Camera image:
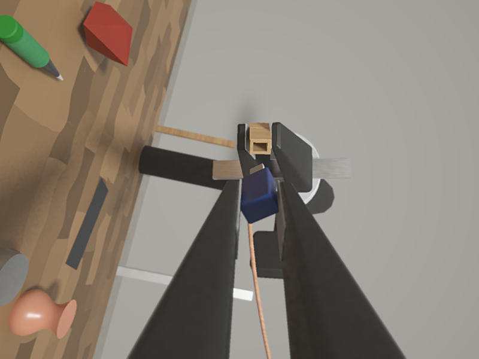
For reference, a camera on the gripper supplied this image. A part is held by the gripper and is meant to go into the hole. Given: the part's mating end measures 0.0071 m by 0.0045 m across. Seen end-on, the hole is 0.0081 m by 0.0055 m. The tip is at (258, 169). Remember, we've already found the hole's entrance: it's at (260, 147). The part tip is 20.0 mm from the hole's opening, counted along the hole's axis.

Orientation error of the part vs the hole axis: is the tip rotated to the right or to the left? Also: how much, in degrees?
0°
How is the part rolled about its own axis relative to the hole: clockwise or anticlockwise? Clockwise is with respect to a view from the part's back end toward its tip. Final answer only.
anticlockwise
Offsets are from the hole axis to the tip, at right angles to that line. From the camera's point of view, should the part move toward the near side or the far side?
Toward the near side.
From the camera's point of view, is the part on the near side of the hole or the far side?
The far side.
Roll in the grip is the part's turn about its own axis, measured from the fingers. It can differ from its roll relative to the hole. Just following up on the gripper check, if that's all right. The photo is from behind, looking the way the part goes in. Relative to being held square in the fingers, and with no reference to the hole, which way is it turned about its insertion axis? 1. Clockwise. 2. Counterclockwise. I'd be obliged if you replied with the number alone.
2
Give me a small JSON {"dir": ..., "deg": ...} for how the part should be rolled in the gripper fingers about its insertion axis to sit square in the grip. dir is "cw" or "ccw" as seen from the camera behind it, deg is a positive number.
{"dir": "cw", "deg": 29}
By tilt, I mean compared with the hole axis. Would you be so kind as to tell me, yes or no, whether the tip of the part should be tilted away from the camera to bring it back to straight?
No
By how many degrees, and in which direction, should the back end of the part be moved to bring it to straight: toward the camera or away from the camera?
9°, away from the camera
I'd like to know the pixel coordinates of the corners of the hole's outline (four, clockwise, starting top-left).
(253, 142), (267, 142), (267, 151), (252, 151)
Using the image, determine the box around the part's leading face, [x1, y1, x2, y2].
[250, 163, 266, 176]
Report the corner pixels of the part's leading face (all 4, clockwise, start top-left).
(250, 168), (262, 163), (266, 170), (254, 176)
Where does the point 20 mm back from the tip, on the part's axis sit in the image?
(258, 186)
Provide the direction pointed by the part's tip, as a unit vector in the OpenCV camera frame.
[0.05, -0.41, 0.91]
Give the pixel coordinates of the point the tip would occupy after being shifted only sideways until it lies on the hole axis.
(261, 165)
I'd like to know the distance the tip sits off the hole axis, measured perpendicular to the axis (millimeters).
3
